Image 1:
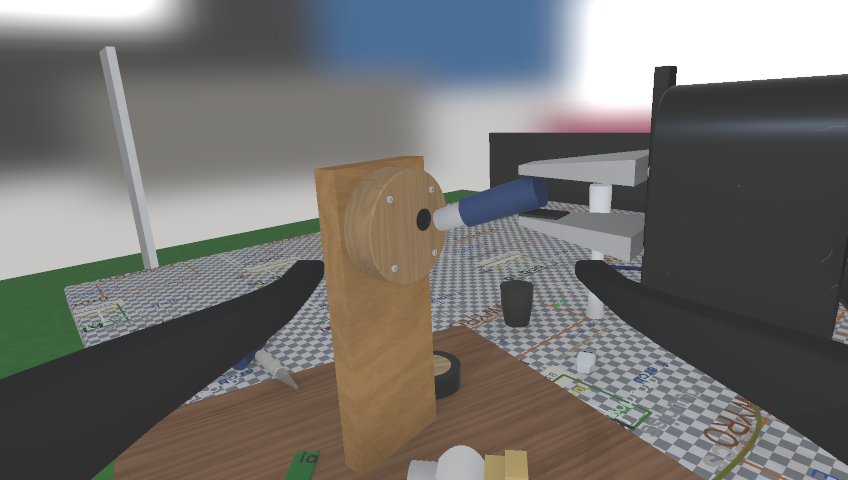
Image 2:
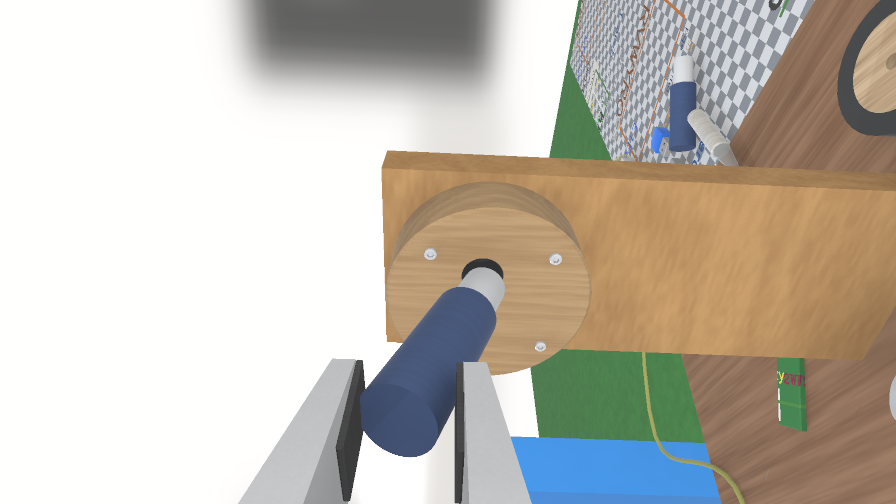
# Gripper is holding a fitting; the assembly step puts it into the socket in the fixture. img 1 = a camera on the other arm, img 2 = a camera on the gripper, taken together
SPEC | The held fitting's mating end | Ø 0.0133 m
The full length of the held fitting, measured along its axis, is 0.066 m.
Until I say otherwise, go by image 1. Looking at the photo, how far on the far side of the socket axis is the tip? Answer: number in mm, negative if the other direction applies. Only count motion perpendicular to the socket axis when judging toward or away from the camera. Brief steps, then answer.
Image 1: tip at (439, 220), socket at (423, 219)
Image 2: tip at (484, 286), socket at (482, 276)
Let g be the gap along the axis, d the offset away from image 1's camera, and s the offset downward in image 1
s ≈ -0.7 mm
In image 1 it looks 9.2 mm out along the axis: 0.77 g + 0.64 d = 9.2
In image 2 it looks 3.2 mm out along the axis: 0.55 g - 0.76 d + 0.34 s = 3.2
Solving: g = 9.8 mm, d = 2.6 mm
Answer: 2.6

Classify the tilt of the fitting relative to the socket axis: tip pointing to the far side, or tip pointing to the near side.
near side

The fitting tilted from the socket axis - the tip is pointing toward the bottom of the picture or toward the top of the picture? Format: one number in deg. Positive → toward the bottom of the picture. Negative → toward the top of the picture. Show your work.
Tip at (439, 220)
50 mm back along its center line: (513, 198)
If it were straight, that would be at (512, 230)
The difference has a component of 32.3 px toward the top of the picture
At about 1.87 px/mm, that's 32.3 / 1.87 = 17.3 mm
Its tail end leans asin(17.3 / 50) = 20° that way, so its tip points toward the bottom of the picture
Answer: 20
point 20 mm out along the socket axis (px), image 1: (450, 223)
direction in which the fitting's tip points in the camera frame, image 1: [-0.78, 0.22, 0.58]
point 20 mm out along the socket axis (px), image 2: (485, 313)
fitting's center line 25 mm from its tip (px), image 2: (459, 324)
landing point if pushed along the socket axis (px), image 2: (483, 269)
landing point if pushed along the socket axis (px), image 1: (426, 218)

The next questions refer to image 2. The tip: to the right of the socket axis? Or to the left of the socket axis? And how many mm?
right, 0.4 mm
